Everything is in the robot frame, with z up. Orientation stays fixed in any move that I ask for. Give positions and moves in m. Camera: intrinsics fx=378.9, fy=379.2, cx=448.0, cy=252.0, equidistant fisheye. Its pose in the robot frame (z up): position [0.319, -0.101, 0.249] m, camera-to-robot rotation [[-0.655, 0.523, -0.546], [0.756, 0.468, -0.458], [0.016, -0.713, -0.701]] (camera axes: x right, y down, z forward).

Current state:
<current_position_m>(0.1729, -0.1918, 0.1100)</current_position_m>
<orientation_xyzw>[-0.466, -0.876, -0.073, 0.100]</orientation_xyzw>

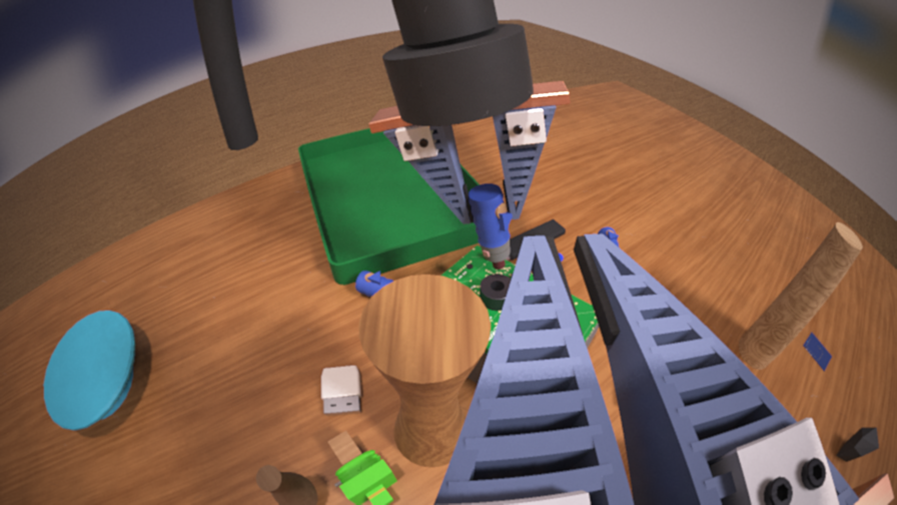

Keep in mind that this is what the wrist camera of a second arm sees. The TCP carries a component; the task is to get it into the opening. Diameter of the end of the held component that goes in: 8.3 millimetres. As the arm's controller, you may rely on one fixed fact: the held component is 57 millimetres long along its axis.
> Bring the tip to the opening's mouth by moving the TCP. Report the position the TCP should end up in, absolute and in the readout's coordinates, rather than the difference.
(0.1787, -0.1873, 0.0985)
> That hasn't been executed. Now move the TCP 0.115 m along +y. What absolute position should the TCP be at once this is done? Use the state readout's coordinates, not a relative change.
(0.1729, -0.0768, 0.1100)
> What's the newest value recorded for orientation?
[-0.466, -0.876, -0.073, 0.100]
